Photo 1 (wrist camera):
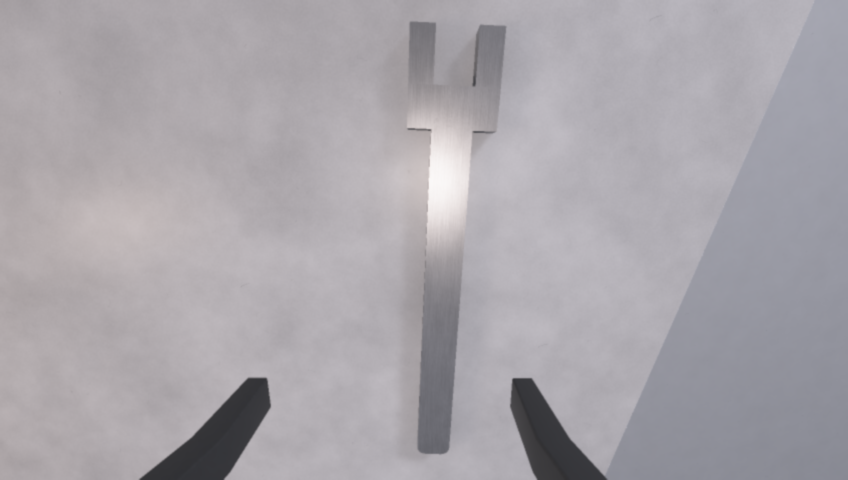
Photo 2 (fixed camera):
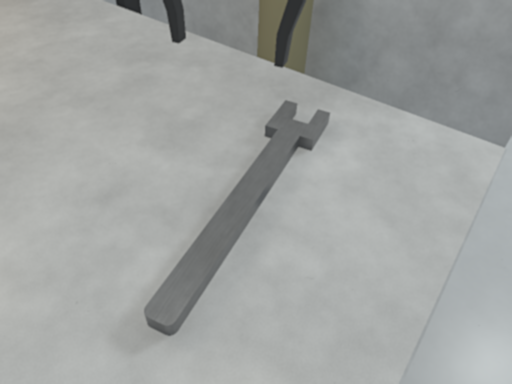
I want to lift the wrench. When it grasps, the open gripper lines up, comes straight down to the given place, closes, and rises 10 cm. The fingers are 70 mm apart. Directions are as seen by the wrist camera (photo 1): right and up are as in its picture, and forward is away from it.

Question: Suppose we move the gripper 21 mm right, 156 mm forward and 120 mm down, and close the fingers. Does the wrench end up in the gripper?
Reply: No
